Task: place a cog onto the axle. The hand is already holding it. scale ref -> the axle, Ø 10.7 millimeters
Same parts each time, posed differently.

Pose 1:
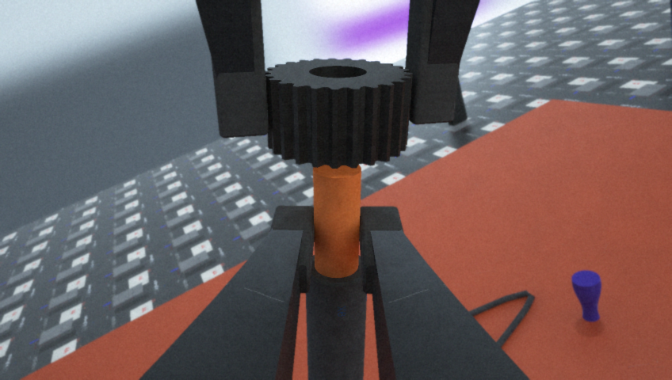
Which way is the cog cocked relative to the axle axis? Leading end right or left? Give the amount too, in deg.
0.0°
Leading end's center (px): (337, 141)
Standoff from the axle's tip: 6.2 mm

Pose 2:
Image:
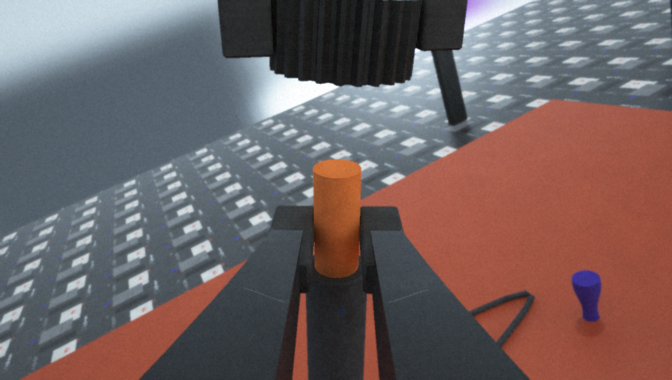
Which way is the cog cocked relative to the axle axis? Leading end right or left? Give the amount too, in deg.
Left, 3.4°
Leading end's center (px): (340, 70)
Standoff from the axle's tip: 20.4 mm

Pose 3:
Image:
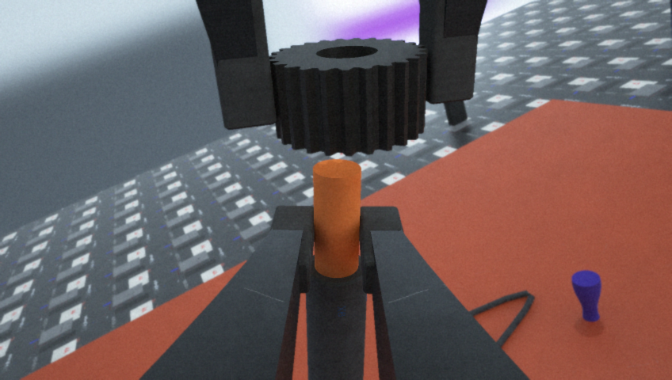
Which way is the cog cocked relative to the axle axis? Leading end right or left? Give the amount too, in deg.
Right, 3.3°
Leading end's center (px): (349, 127)
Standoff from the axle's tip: 11.0 mm

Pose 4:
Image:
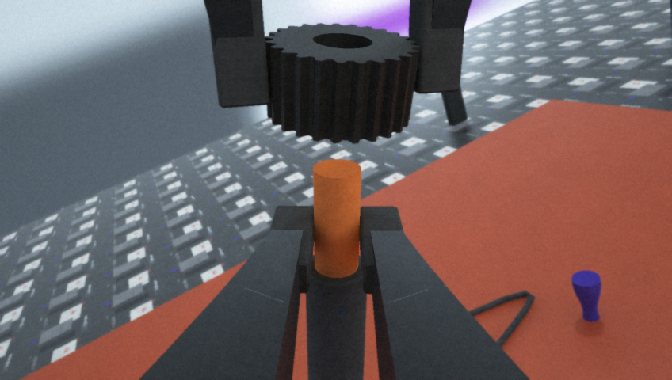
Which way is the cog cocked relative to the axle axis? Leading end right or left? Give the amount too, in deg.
Left, 2.8°
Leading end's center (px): (338, 112)
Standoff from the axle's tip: 12.5 mm

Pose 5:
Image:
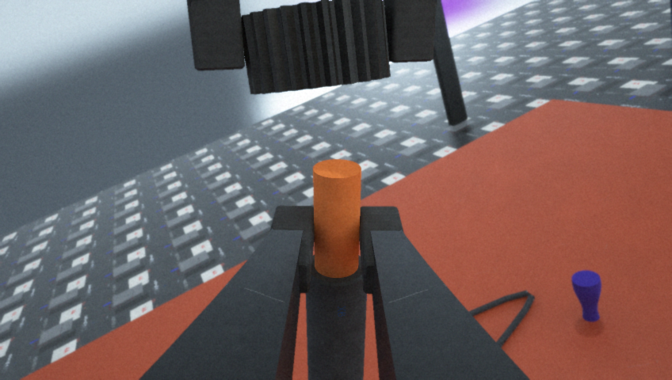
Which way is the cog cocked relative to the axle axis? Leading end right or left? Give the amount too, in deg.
Right, 7.0°
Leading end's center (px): (320, 84)
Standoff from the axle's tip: 17.4 mm

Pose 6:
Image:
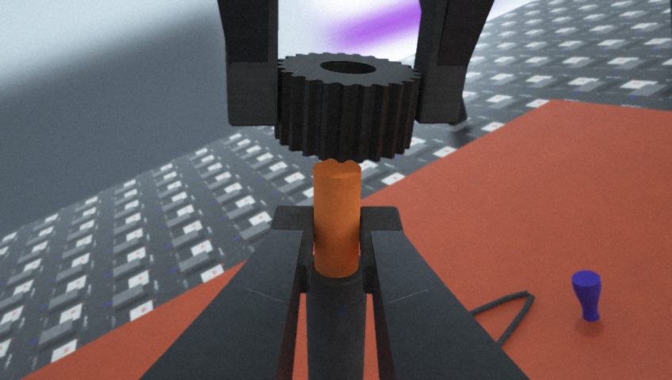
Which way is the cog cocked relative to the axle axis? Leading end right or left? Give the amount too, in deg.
Left, 3.6°
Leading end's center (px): (342, 135)
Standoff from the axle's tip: 6.8 mm
